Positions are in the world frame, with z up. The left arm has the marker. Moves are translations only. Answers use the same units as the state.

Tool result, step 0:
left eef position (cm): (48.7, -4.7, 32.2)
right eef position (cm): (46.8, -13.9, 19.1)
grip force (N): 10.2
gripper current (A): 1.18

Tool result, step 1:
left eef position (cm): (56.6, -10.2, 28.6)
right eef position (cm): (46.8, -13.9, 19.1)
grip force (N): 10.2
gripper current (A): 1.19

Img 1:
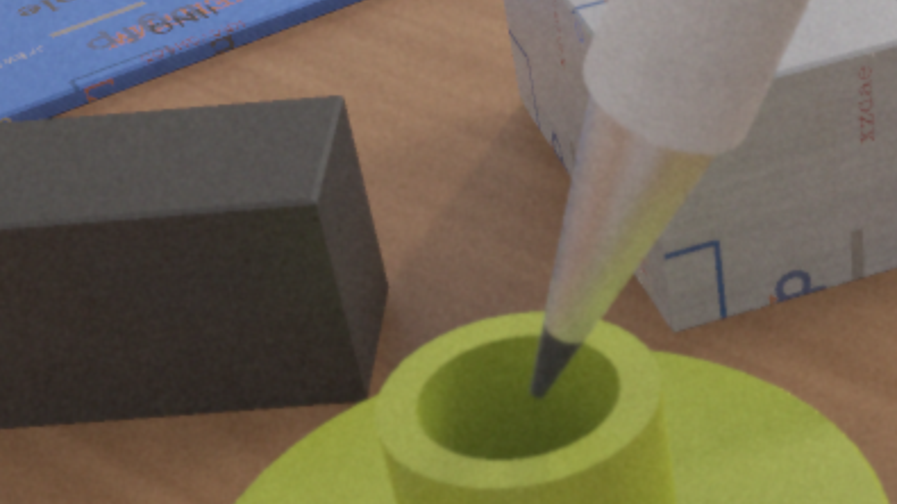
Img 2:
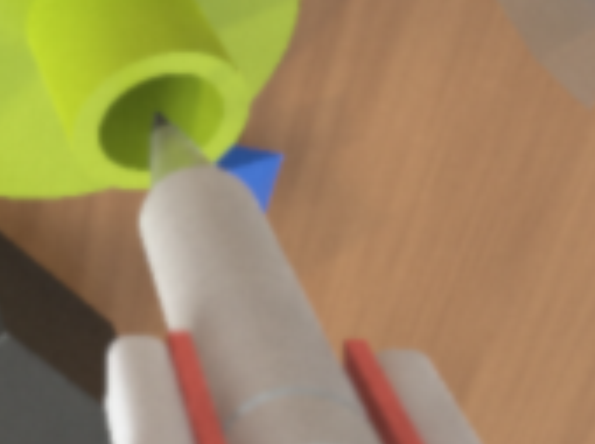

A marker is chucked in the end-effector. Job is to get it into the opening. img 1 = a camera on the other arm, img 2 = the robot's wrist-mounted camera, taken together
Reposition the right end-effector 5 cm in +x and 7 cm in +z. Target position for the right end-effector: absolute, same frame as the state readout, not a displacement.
(51.8, -13.9, 26.1)
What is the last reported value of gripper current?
1.19 A
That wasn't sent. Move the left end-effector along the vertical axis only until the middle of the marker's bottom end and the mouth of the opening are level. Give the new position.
(56.6, -10.2, 28.5)
